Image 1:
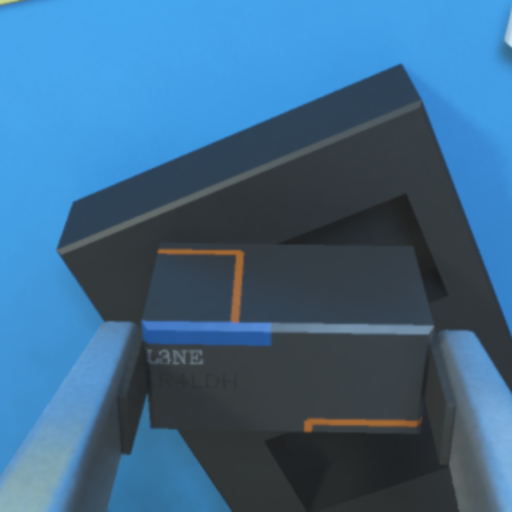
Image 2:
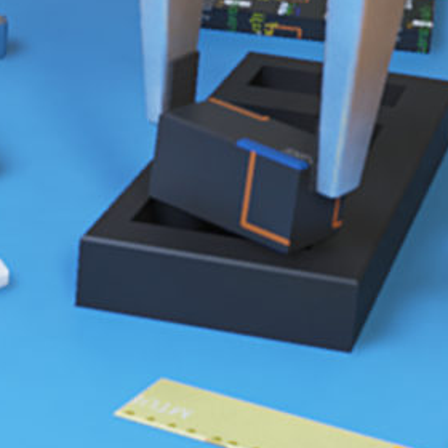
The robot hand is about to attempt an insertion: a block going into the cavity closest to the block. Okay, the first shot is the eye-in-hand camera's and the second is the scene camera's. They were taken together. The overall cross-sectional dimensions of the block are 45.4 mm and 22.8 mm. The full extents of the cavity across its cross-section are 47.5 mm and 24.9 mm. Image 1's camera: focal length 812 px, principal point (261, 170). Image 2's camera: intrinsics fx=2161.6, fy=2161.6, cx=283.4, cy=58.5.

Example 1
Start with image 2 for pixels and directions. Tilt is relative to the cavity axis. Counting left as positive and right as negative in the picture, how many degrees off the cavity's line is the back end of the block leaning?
-3°
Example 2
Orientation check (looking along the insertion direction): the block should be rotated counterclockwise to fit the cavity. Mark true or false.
True
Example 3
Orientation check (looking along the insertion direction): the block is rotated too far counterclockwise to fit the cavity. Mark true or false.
False
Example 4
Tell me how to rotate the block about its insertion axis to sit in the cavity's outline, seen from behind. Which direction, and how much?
Counterclockwise, 24 degrees
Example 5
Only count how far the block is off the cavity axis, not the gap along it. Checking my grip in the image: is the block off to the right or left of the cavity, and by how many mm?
Right, 3.2 mm
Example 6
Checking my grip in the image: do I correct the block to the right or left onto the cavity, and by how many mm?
Left, 3.2 mm
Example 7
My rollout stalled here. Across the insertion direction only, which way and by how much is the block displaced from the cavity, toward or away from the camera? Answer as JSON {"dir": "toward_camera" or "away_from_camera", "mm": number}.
{"dir": "toward_camera", "mm": 4.2}
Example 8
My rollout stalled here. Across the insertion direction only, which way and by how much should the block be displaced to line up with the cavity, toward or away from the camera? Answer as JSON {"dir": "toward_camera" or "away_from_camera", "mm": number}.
{"dir": "away_from_camera", "mm": 4.2}
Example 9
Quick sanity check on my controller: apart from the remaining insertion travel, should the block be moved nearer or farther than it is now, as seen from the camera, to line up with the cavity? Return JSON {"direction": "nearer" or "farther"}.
{"direction": "farther"}
